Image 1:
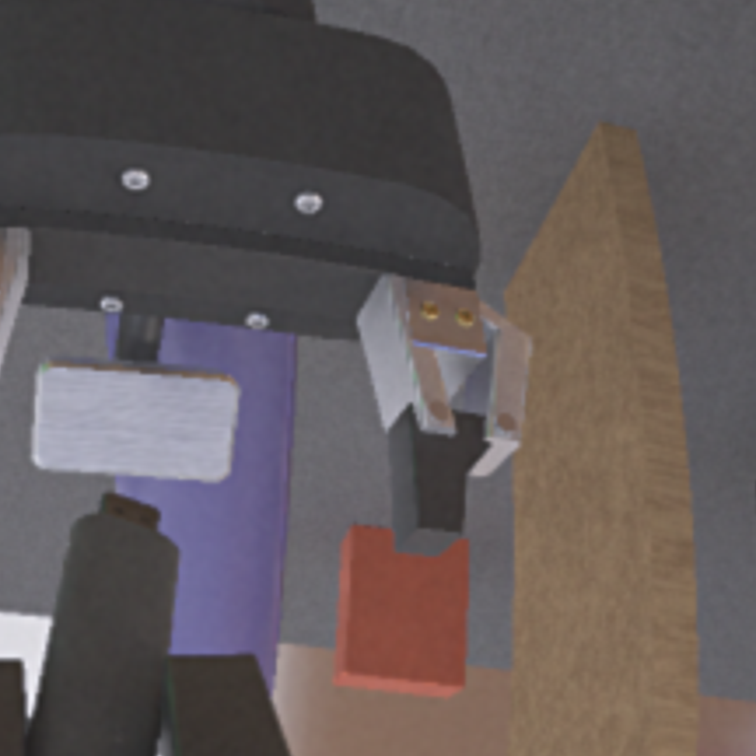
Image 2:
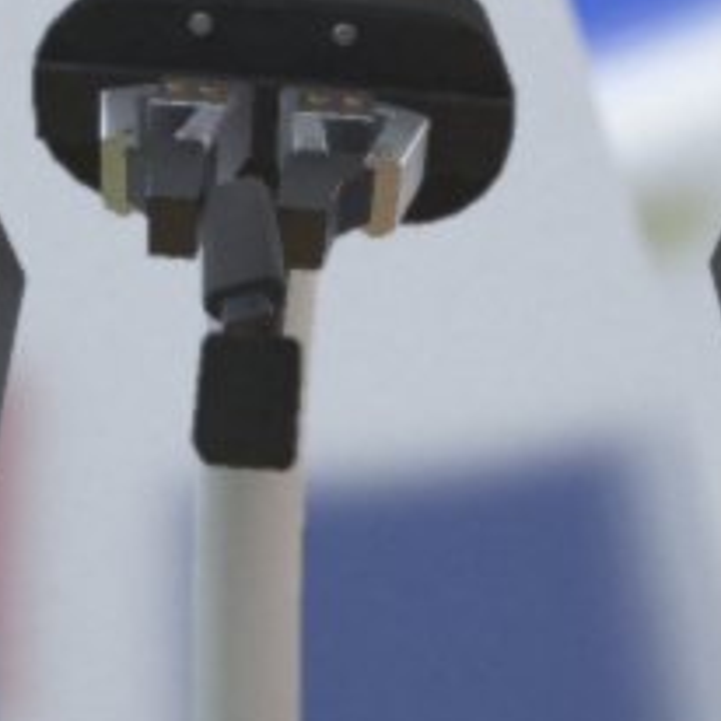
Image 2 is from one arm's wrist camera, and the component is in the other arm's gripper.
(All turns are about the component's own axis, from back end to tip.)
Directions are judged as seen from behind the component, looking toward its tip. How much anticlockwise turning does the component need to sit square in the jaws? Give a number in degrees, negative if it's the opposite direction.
19
